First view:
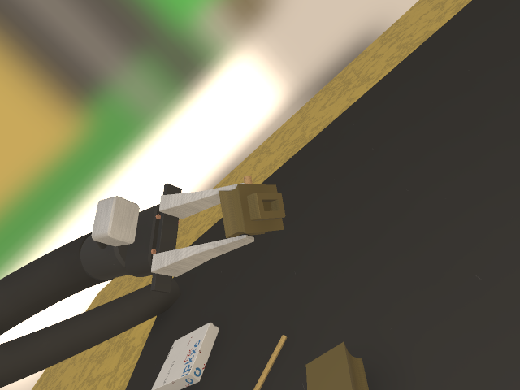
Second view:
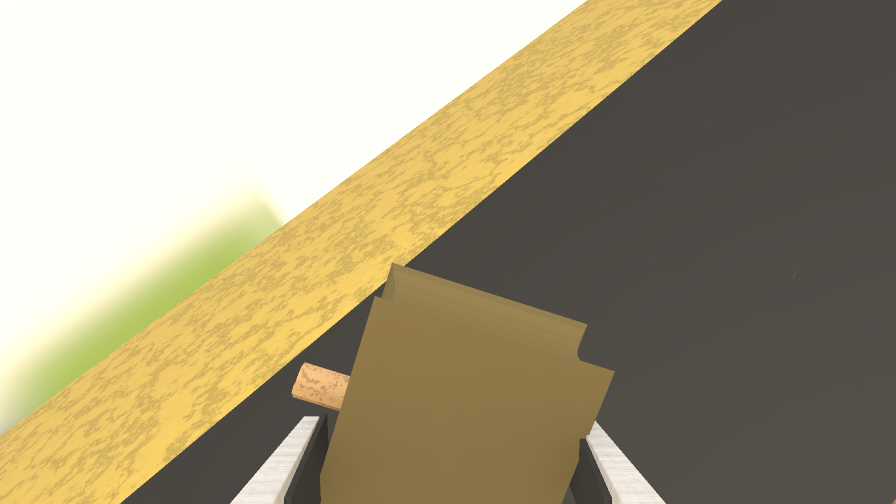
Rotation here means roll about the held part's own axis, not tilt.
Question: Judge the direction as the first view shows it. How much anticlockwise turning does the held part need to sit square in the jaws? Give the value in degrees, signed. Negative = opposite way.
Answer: -18

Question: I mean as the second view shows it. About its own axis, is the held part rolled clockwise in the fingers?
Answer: yes

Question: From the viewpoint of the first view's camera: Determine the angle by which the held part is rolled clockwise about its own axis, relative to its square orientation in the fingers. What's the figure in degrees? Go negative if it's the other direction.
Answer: -18

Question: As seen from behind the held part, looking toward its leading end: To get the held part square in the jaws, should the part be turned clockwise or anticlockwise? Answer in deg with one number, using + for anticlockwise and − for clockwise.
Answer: 18
